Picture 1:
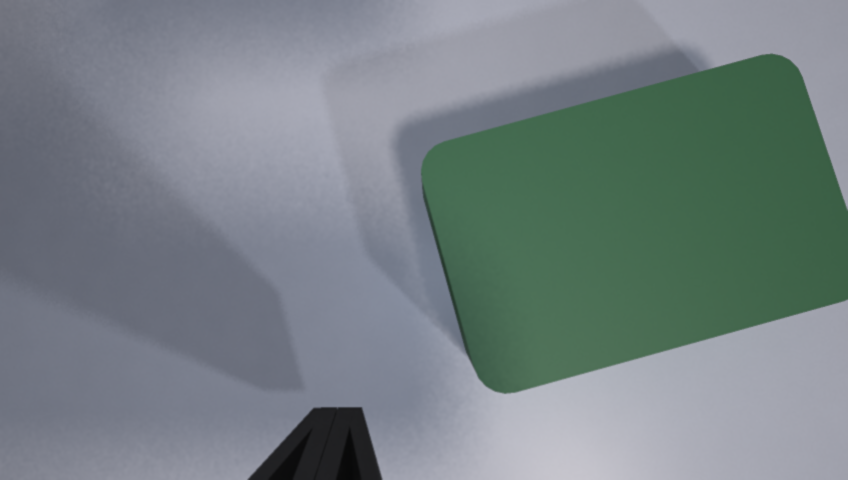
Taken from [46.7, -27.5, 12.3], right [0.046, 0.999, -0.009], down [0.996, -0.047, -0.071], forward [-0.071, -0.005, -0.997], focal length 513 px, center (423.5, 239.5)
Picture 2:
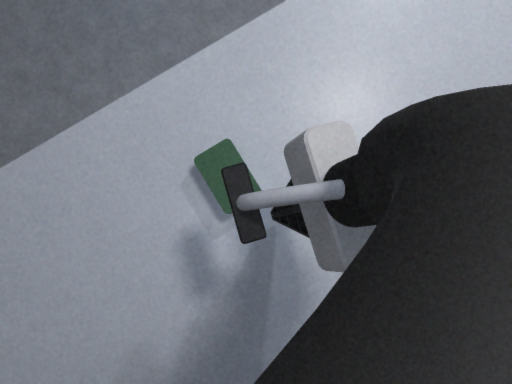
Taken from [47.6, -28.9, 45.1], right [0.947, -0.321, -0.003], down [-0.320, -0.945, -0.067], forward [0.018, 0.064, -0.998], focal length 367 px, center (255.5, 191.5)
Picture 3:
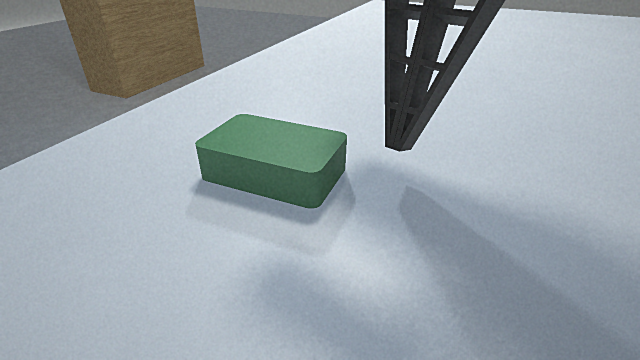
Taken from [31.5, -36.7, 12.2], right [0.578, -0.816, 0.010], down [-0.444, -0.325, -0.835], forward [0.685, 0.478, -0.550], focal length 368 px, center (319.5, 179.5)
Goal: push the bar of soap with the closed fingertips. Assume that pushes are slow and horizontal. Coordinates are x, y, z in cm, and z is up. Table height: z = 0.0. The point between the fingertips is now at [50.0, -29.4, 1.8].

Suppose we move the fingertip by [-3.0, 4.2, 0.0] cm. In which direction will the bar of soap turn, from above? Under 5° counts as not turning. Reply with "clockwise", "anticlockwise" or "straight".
straight
